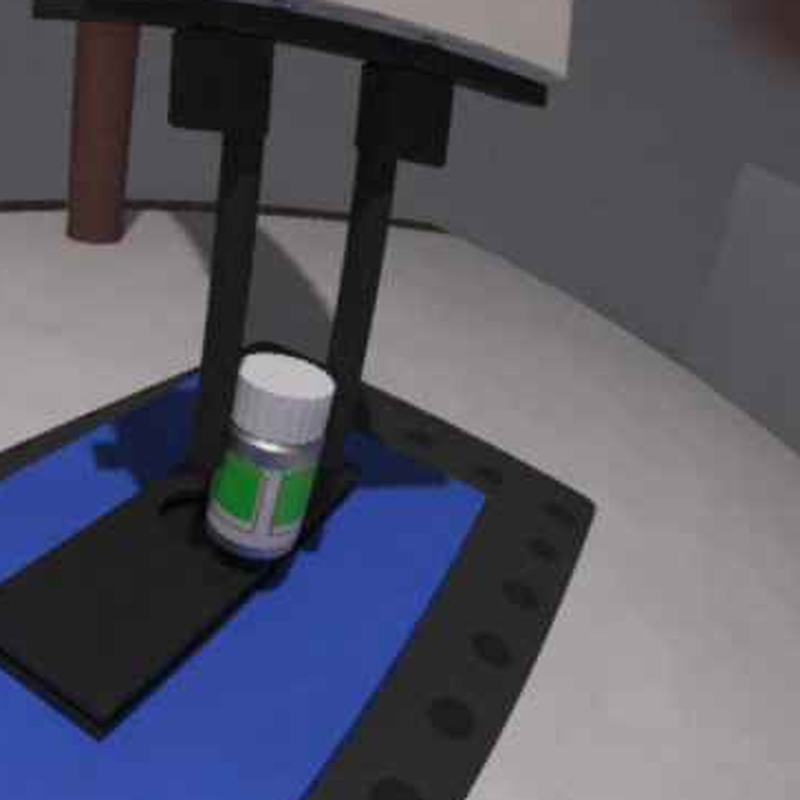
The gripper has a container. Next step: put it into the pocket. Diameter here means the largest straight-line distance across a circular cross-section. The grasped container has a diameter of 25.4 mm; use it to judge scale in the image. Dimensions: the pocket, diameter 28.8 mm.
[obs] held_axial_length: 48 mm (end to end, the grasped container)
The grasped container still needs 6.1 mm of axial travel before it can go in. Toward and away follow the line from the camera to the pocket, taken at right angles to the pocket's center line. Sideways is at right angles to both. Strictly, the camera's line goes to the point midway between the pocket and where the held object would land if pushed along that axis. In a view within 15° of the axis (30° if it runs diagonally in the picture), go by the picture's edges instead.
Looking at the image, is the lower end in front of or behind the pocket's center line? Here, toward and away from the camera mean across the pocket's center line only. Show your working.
Lower end at (249, 533), pocket at (207, 518)
Gap along the axis ≈ 6.1 mm
Pushed straight in, it lands at (245, 550)
Its miss has a component of 23.2 px toward the viewer
Scale that way ≈ 2.08 px/mm
Offset = 23.2 / 2.08 = 11.2 mm
=> in front
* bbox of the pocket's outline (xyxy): [158, 489, 254, 549]
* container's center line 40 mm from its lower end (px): (280, 403)
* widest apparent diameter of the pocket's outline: 98 px
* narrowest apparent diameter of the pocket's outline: 57 px
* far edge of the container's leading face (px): (253, 511)
